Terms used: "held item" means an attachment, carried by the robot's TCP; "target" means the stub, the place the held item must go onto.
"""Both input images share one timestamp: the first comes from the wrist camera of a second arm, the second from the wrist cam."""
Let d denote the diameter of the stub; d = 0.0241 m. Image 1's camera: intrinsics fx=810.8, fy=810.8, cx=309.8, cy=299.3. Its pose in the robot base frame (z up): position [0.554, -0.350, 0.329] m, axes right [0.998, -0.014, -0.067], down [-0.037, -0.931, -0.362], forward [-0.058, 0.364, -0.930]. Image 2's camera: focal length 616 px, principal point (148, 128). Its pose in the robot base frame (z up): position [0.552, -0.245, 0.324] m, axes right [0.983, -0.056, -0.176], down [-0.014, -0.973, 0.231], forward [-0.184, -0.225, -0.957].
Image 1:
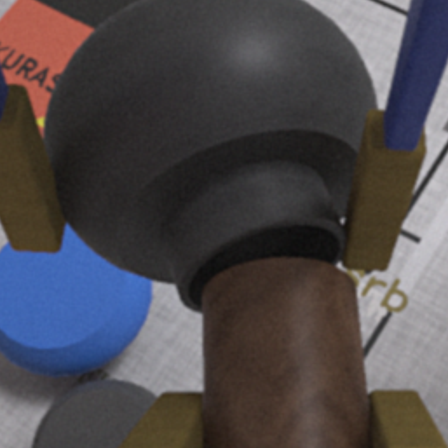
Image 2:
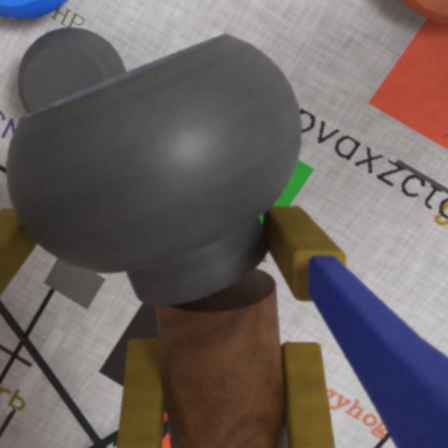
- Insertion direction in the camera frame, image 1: [0.07, 0.89, -0.44]
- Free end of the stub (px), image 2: (214, 285)
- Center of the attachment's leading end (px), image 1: (265, 271)
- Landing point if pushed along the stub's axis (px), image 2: (203, 287)
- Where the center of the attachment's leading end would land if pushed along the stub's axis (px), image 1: (266, 294)
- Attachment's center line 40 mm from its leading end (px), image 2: (124, 79)
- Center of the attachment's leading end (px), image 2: (202, 267)
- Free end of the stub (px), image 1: (279, 295)
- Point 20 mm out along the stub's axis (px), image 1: (273, 188)
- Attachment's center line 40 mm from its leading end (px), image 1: (192, 81)
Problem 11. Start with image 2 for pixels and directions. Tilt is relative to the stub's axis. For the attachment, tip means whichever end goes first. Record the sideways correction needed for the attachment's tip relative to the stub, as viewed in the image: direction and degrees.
Left, 16°
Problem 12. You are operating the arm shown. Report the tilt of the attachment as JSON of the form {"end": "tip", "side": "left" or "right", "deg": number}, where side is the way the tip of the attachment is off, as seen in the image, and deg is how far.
{"end": "tip", "side": "right", "deg": 16}
